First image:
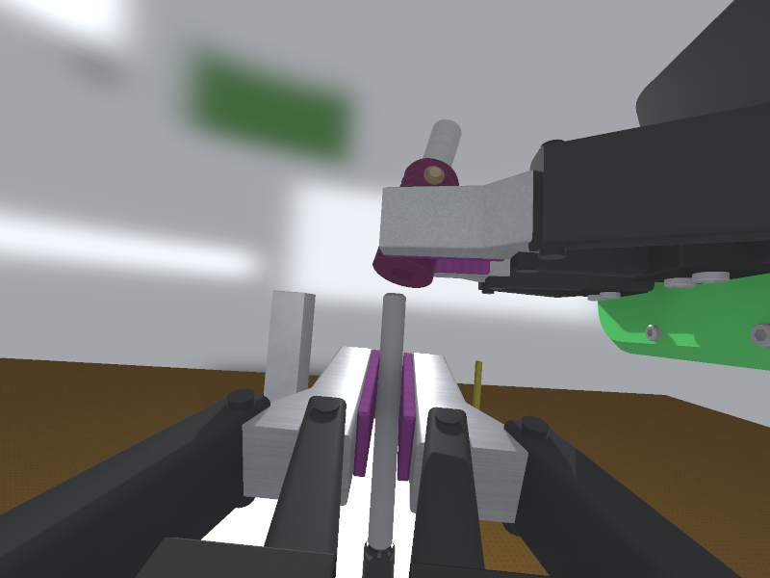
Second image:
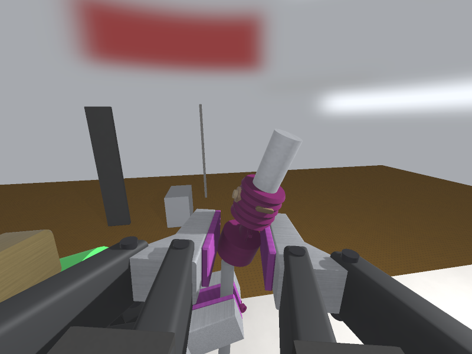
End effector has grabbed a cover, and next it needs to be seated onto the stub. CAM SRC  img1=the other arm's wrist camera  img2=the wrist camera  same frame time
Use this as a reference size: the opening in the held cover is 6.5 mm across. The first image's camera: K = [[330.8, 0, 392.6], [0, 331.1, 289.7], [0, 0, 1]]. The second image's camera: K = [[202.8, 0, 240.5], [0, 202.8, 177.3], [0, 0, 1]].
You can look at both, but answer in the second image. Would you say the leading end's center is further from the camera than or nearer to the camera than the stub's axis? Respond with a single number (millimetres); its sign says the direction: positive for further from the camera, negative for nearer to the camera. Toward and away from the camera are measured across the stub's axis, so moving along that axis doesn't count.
-1.4
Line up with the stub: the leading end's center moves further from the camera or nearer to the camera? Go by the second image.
Further
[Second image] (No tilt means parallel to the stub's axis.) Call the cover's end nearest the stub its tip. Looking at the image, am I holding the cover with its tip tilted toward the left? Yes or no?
Yes
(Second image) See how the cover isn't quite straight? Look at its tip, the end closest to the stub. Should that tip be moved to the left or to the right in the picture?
Right
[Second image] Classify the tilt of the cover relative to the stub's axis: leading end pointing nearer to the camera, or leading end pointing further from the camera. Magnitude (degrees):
13° further
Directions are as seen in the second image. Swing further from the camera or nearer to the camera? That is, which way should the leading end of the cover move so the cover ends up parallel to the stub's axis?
Nearer
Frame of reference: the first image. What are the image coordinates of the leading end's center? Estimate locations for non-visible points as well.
(401, 273)
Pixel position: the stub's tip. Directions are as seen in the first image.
(394, 293)
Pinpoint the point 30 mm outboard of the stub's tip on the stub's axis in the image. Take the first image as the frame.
(401, 186)
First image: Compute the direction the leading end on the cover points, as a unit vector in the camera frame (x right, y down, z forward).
[-0.28, 0.89, -0.37]
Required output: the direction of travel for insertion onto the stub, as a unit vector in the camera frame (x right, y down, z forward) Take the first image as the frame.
[-0.06, 0.99, -0.11]
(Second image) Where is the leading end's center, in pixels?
(235, 250)
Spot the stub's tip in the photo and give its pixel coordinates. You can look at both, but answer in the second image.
(228, 259)
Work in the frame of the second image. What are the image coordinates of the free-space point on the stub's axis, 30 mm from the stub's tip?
(230, 198)
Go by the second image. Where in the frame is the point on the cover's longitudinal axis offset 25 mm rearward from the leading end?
(255, 206)
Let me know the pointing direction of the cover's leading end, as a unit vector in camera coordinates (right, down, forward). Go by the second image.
[-0.33, 0.84, 0.42]
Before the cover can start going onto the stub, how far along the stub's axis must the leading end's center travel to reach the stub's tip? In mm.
6.0 mm
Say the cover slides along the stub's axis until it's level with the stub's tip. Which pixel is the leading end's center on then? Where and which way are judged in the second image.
(234, 262)
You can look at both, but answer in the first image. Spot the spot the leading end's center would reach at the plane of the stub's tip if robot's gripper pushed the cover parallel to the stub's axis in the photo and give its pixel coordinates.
(400, 295)
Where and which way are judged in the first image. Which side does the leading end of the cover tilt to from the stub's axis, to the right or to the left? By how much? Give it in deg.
13° left
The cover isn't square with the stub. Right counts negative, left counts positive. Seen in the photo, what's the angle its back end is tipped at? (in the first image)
-13°
